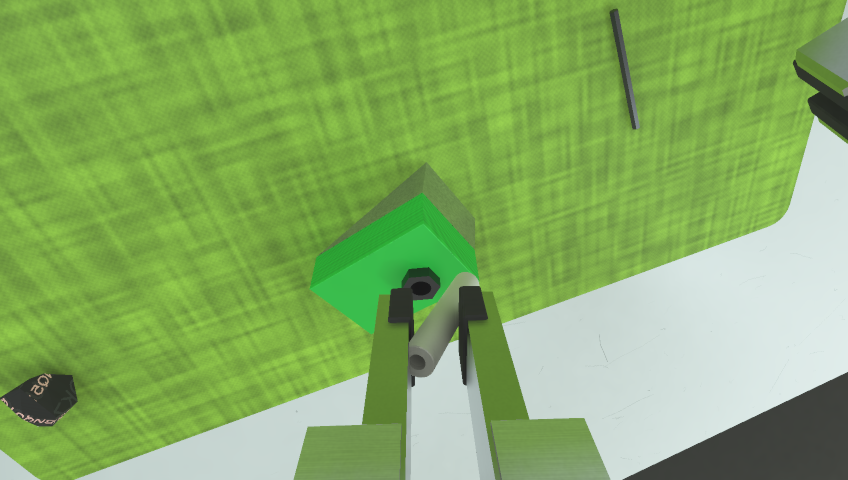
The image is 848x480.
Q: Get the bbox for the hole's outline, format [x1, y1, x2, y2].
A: [410, 281, 431, 295]
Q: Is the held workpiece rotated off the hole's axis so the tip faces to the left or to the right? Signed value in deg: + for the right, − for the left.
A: 19
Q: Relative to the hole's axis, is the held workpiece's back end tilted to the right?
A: No
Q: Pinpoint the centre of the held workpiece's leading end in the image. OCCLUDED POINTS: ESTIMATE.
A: (466, 284)
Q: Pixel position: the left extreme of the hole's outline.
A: (410, 289)
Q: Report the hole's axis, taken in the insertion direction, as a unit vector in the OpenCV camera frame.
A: [-0.02, -0.67, 0.74]
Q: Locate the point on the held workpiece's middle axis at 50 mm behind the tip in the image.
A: (423, 352)
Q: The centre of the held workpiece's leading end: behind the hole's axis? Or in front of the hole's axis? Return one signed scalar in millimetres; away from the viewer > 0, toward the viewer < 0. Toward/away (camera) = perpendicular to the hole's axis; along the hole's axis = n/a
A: -38
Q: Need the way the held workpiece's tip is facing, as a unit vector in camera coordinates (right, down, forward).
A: [0.33, -0.30, 0.90]
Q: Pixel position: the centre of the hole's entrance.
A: (420, 288)
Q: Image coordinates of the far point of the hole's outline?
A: (421, 295)
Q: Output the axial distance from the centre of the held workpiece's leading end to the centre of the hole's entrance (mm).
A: 33 mm
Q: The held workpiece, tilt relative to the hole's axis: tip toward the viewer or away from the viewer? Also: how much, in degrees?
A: Away, 25°
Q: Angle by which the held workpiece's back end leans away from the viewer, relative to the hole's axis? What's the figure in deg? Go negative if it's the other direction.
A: -25
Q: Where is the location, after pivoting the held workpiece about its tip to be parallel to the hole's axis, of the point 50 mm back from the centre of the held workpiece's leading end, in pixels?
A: (481, 407)
